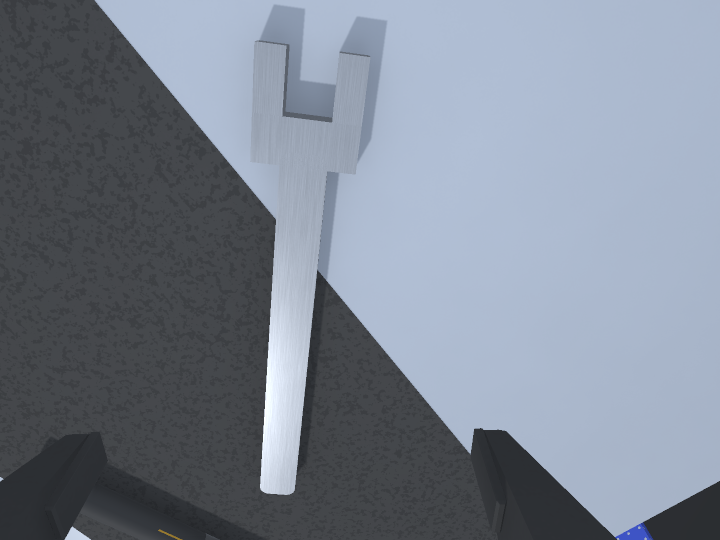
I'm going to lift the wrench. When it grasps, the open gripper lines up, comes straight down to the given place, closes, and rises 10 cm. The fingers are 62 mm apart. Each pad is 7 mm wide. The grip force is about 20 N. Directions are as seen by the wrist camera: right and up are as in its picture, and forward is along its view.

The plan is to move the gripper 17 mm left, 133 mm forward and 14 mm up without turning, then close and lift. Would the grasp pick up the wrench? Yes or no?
No

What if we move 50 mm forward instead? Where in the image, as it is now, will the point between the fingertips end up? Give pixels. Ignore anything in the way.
(315, 379)

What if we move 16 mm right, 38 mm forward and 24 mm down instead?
(375, 487)

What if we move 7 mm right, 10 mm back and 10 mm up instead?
(326, 398)

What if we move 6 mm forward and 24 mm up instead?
(294, 298)
